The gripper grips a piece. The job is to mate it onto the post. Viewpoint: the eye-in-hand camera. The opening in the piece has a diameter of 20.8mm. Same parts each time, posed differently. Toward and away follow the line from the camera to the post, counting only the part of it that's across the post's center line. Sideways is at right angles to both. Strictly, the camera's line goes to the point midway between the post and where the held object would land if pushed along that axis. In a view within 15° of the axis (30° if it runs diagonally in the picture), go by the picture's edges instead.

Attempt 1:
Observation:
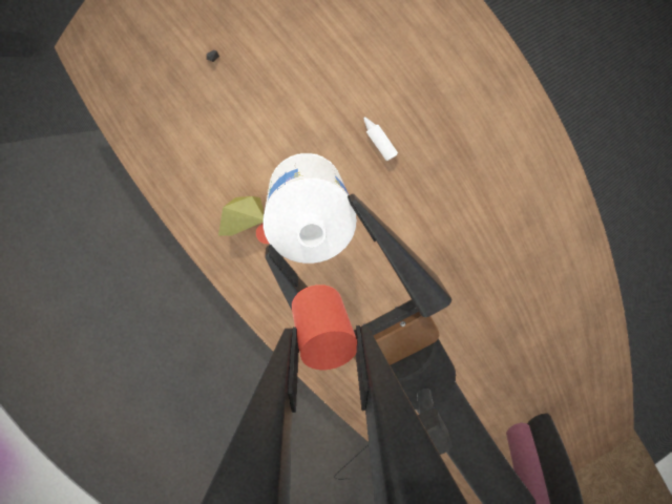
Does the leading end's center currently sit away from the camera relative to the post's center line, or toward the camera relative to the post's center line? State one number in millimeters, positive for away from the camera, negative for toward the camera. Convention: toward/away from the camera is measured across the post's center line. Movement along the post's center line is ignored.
3.6
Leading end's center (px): (316, 304)
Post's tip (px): (311, 234)
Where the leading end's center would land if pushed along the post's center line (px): (309, 239)

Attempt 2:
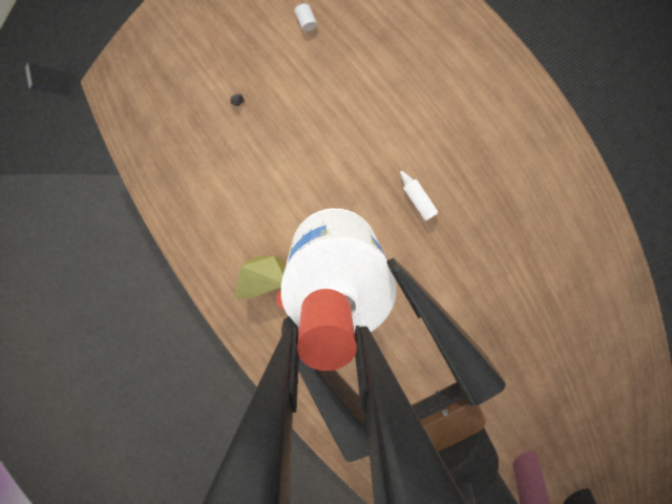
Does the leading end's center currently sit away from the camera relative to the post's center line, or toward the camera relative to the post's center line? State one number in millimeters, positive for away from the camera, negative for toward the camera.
-2.5
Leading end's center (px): (325, 309)
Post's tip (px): (340, 308)
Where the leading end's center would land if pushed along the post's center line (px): (325, 305)

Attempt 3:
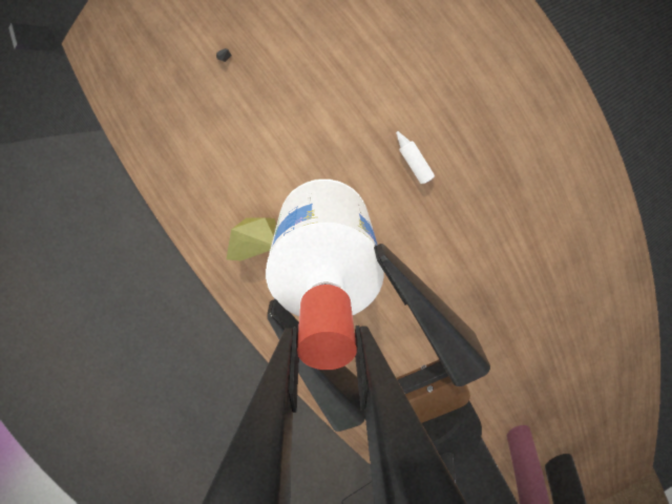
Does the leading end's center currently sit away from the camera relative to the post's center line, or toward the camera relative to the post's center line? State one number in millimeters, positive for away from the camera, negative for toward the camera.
0.0
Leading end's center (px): (325, 304)
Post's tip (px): (325, 296)
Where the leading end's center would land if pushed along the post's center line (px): (325, 296)

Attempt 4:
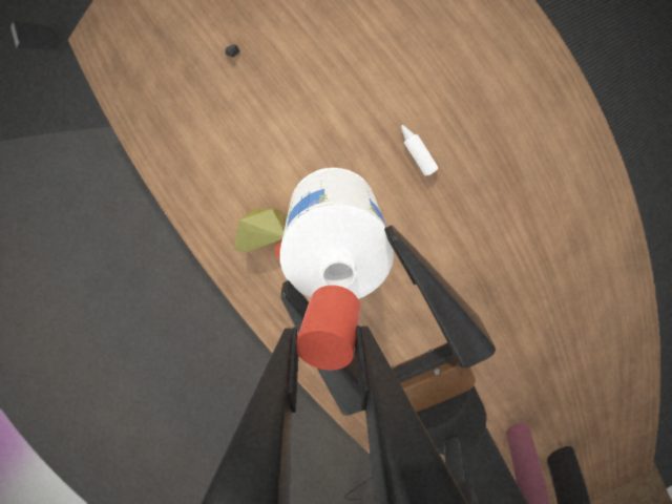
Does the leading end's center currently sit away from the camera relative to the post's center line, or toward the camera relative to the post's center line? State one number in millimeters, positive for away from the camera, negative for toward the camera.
4.9
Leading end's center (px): (335, 304)
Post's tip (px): (338, 275)
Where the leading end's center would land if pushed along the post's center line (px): (333, 282)

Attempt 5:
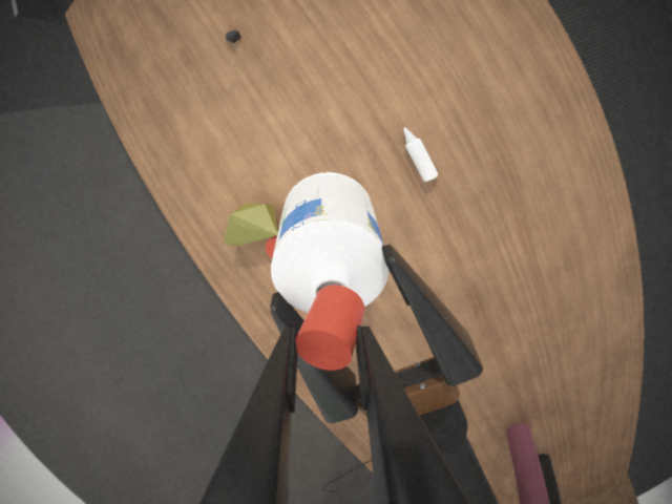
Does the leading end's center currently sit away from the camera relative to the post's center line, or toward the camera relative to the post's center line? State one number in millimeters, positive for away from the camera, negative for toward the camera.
0.3
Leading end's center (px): (339, 305)
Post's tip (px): (331, 293)
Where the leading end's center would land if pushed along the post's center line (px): (339, 293)

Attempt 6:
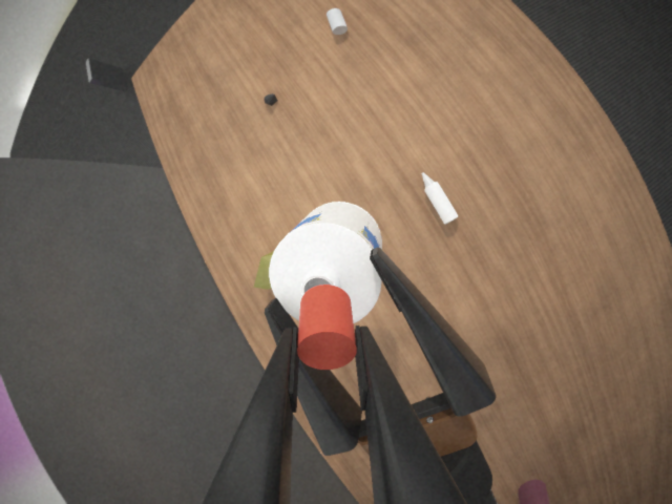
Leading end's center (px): (325, 304)
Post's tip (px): (318, 291)
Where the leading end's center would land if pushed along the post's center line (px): (329, 295)
